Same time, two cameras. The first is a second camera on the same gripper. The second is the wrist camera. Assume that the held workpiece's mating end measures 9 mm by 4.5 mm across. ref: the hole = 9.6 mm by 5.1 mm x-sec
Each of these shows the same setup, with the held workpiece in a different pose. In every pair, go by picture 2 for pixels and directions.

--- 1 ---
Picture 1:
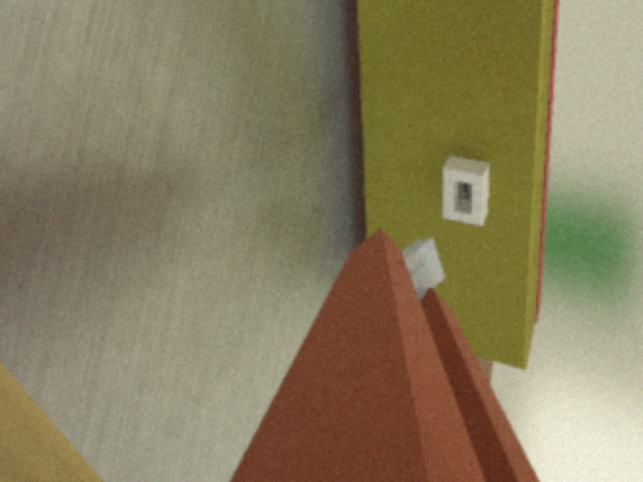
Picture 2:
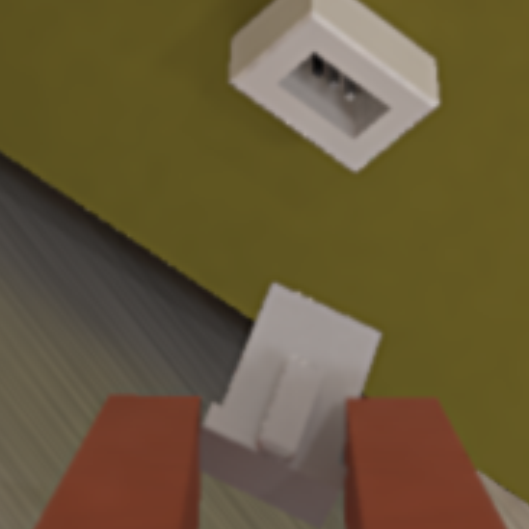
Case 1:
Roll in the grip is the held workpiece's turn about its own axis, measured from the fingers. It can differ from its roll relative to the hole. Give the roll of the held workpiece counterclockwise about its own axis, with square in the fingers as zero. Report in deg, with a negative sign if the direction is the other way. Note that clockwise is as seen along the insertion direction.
-15

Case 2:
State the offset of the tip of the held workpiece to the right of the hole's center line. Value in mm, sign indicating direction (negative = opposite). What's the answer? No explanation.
-1.2

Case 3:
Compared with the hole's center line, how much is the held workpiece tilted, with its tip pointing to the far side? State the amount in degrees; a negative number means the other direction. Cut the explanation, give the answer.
-3

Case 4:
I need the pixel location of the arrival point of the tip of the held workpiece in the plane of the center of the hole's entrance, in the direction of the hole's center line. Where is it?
[320, 92]

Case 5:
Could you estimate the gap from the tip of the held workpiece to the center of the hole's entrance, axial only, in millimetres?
26.5

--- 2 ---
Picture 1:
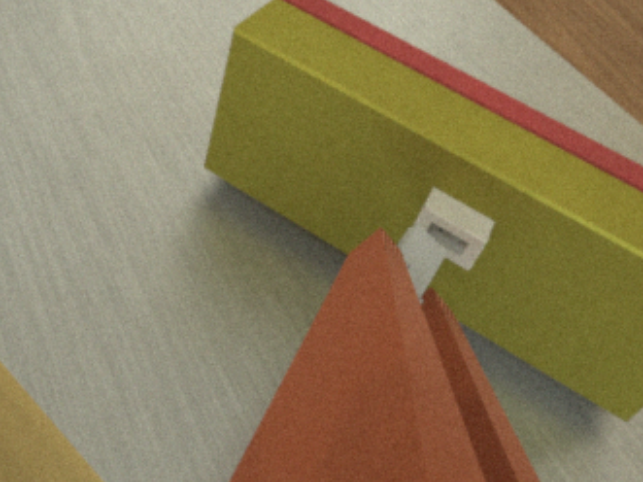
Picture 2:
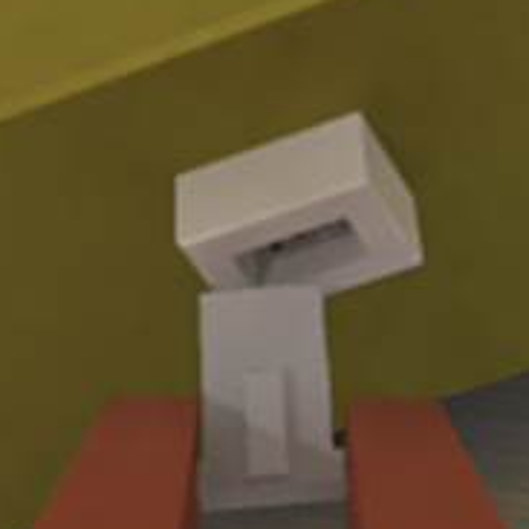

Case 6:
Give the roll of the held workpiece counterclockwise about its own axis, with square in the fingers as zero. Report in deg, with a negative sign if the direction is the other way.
5

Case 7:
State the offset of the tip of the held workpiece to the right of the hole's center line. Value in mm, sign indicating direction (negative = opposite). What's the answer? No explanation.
-3.2

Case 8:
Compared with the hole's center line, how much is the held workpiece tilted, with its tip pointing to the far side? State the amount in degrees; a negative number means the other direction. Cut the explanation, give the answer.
-17

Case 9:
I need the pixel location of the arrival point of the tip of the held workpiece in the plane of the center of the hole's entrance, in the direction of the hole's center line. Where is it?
[260, 275]

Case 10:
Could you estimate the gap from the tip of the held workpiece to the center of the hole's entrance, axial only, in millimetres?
2.0

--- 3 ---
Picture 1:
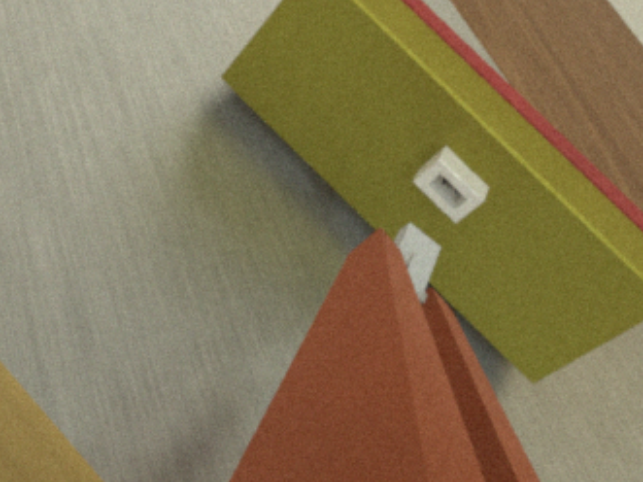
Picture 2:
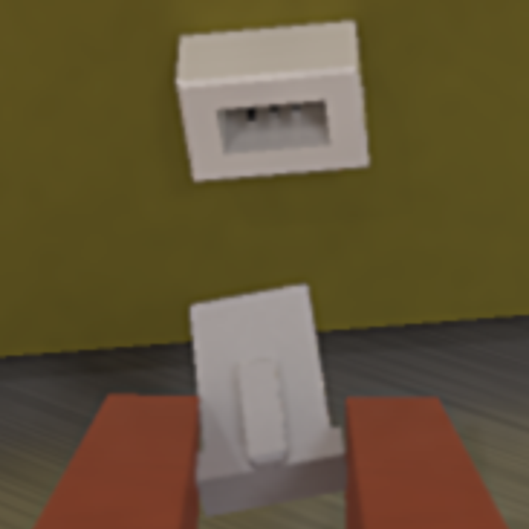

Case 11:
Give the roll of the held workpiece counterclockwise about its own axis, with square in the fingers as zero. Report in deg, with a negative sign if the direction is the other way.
7

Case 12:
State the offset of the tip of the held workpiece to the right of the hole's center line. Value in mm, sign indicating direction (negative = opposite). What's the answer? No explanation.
-1.5

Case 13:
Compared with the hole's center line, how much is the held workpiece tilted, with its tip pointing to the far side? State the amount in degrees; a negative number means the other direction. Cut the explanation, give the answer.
-11

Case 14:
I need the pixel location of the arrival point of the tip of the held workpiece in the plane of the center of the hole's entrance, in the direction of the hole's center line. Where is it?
[256, 127]

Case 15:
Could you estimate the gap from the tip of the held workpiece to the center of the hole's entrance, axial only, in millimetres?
20.7

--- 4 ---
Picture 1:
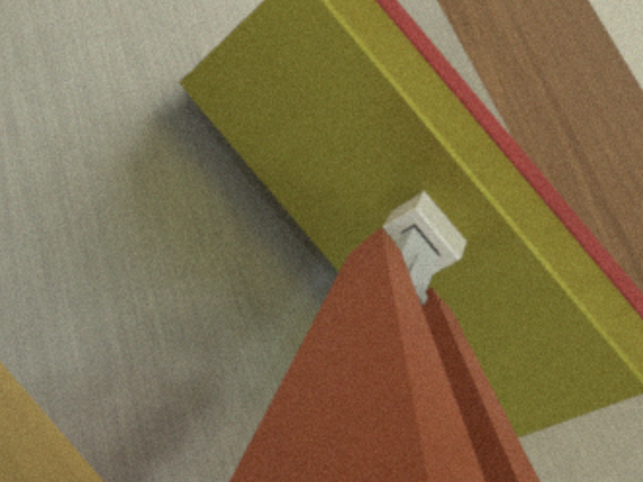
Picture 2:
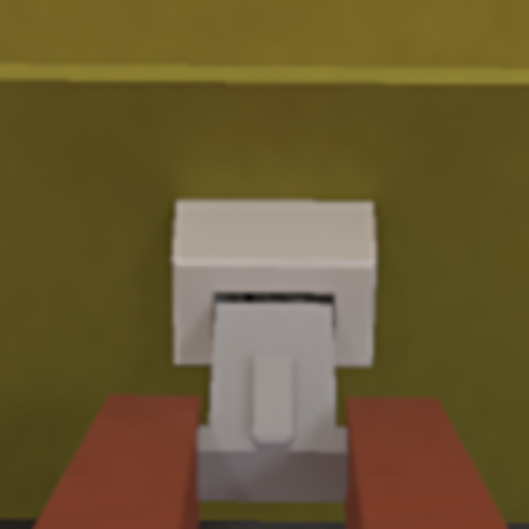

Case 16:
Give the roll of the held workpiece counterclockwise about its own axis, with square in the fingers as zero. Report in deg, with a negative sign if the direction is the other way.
0

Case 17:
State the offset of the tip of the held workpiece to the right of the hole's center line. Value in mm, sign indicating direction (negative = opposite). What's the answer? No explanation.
0.0

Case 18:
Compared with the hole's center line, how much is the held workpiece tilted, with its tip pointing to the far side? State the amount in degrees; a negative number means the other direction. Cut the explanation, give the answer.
0

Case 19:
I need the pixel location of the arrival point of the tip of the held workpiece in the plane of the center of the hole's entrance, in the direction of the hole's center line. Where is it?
[273, 316]

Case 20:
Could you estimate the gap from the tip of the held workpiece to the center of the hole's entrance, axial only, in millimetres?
0.6

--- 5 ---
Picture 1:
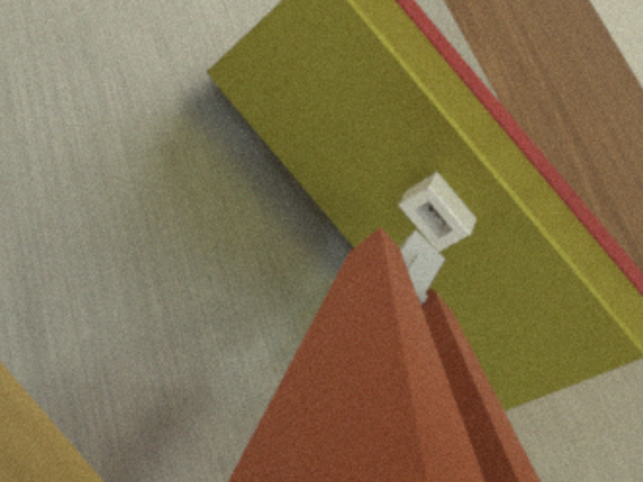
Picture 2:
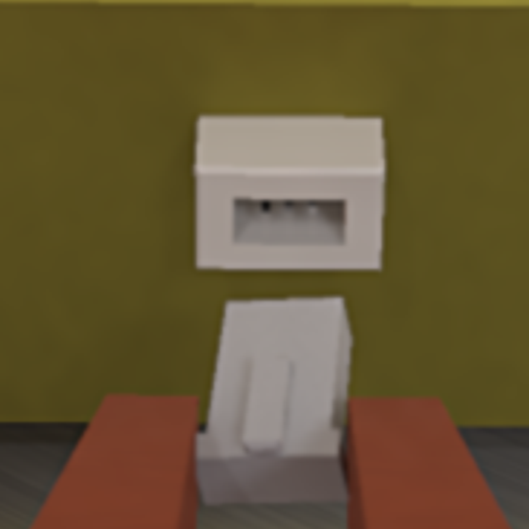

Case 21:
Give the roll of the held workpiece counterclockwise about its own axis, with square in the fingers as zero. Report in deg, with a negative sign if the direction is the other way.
10

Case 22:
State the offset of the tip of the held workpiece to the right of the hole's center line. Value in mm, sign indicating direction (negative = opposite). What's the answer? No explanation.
0.0

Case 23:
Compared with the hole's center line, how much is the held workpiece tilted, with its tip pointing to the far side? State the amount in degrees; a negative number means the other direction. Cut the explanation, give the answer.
-4

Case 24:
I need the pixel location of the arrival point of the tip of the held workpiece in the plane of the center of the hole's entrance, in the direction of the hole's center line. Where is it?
[289, 205]

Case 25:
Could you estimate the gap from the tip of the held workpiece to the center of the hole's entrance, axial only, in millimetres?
12.2
